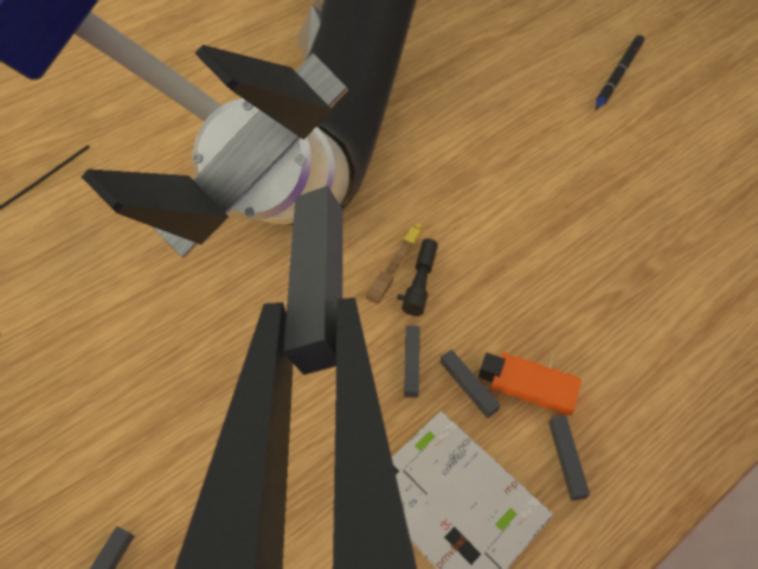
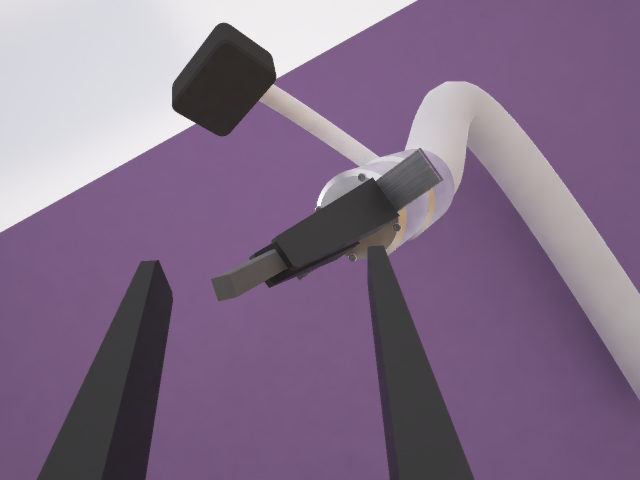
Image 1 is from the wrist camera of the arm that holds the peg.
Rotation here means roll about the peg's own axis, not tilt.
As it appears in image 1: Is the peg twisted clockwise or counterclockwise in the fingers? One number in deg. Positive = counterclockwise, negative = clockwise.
+19
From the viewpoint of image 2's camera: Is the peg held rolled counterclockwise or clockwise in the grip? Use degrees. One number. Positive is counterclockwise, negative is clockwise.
-19
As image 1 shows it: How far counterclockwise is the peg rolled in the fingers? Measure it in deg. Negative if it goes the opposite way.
+19
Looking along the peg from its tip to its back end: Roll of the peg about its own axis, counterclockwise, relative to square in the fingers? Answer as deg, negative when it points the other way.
-19
